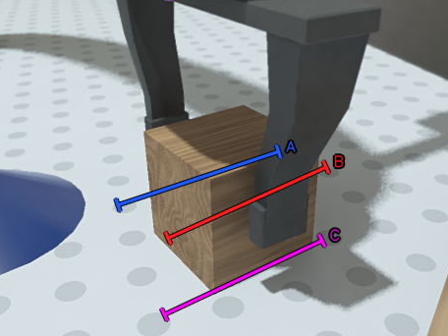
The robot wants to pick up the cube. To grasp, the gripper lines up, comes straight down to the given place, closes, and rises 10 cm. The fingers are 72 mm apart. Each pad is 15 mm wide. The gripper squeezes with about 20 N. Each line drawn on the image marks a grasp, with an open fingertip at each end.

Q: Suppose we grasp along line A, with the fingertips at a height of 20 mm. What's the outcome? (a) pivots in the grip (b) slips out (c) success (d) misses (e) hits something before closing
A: c
